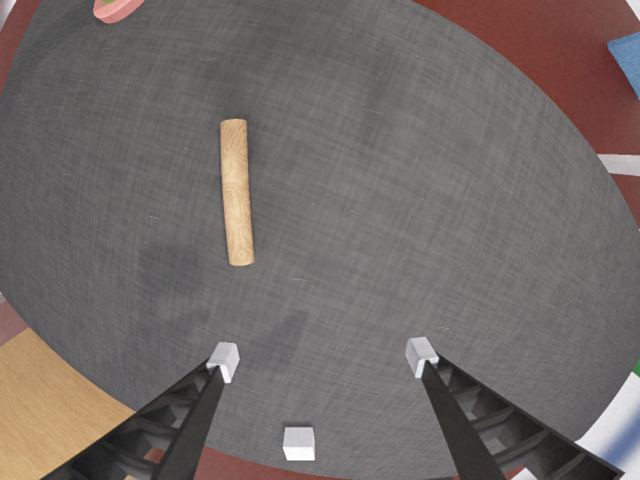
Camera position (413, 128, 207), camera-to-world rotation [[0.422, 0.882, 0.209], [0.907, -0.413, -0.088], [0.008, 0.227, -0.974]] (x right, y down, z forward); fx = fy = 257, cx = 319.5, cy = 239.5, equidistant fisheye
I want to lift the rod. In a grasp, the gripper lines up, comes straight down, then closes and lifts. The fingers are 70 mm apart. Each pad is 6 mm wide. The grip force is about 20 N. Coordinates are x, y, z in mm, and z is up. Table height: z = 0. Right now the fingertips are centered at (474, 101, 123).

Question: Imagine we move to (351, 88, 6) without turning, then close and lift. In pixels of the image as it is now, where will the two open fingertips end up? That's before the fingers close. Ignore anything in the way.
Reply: (201, 139) and (283, 130)

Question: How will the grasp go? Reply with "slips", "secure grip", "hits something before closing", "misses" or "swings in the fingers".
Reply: secure grip

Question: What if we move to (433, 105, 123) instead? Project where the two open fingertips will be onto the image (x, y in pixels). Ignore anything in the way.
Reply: (192, 265) and (384, 261)

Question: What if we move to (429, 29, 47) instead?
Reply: (162, 265) and (247, 266)

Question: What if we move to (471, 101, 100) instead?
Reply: (247, 318) and (390, 315)

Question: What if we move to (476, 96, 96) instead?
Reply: (247, 325) and (383, 323)

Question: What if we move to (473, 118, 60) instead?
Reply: (289, 279) and (400, 275)

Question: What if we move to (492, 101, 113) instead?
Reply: (263, 366) and (409, 360)

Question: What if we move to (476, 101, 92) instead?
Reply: (255, 318) and (389, 315)

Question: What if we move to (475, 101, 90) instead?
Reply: (256, 316) and (388, 313)
